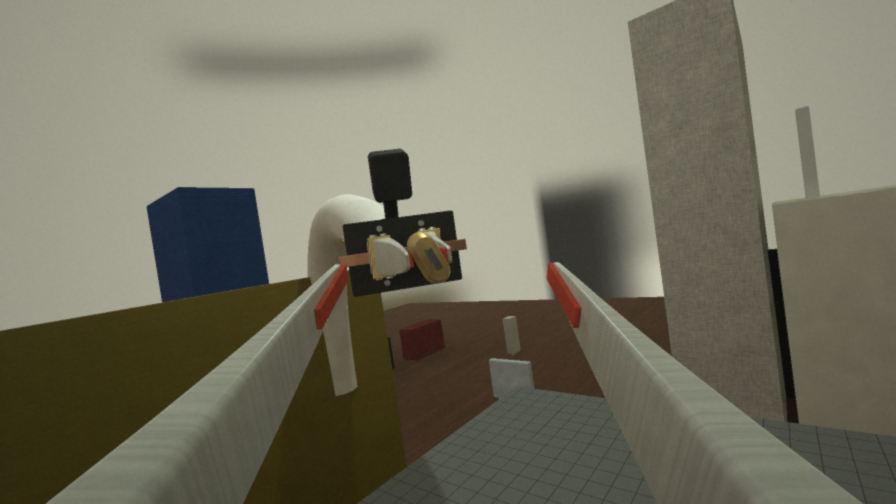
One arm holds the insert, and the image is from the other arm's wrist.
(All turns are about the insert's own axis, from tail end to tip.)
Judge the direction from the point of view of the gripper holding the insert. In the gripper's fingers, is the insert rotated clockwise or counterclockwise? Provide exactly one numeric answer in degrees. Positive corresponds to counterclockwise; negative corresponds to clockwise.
-23
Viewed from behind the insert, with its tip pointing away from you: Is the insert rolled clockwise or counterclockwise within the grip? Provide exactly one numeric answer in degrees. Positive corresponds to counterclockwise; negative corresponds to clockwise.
-23
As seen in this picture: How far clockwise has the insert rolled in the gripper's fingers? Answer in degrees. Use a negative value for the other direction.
-23
